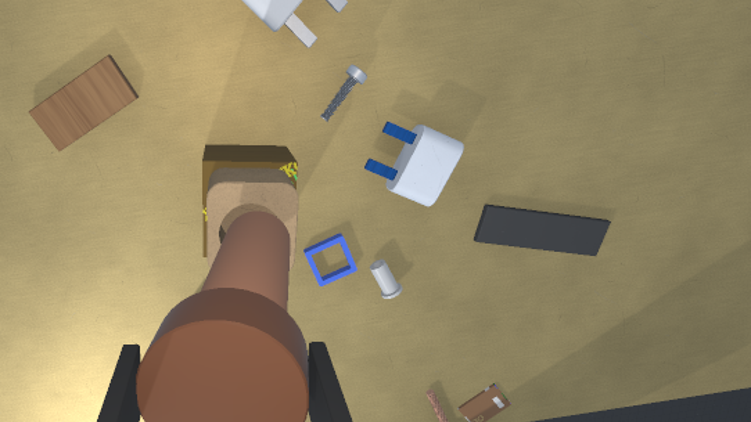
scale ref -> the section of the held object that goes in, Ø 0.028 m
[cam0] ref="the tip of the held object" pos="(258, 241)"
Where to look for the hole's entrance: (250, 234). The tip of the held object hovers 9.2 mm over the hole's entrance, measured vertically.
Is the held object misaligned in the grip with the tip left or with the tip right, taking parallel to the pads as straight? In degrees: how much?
right, 8 degrees
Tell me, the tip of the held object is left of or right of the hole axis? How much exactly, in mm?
right, 3 mm
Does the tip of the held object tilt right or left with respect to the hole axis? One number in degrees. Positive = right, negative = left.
7
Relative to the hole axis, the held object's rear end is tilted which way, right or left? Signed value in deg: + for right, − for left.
-7
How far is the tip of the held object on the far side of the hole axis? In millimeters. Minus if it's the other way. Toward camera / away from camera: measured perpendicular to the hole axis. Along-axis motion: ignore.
1
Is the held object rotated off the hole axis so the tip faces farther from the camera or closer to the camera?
farther
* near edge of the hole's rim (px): (245, 204)
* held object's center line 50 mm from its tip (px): (247, 286)
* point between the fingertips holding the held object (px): (225, 370)
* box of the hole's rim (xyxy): [219, 203, 281, 263]
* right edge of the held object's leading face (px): (285, 237)
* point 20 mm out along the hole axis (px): (252, 249)
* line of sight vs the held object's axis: 18 degrees
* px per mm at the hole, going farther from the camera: 2.1
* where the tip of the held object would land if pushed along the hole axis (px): (256, 234)
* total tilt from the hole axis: 8 degrees
